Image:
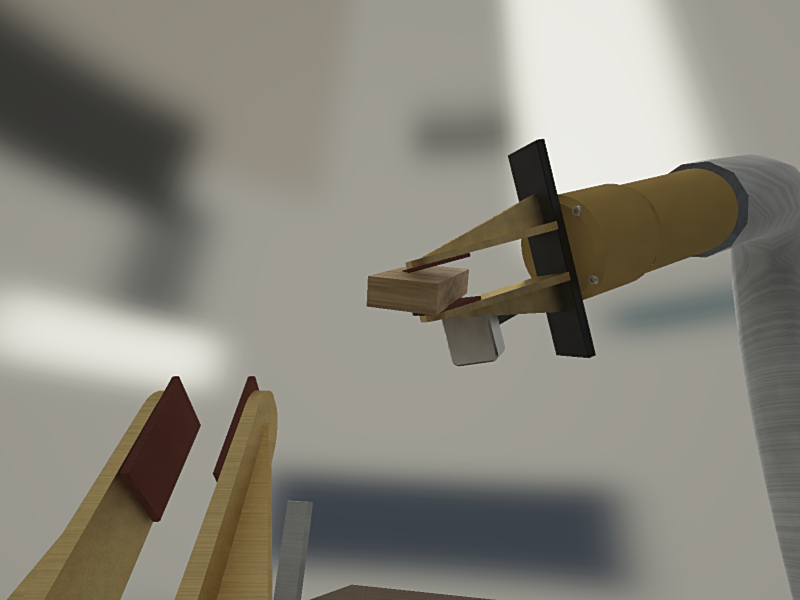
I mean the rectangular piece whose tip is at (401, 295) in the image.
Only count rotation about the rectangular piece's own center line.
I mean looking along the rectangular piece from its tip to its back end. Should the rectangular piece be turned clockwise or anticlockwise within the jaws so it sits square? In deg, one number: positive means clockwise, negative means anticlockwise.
-19
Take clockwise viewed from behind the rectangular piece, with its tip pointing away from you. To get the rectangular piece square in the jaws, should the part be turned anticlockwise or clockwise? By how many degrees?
19° clockwise
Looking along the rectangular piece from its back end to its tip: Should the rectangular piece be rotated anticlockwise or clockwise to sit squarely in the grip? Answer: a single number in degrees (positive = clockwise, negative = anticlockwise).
19
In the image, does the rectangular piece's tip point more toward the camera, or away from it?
Toward
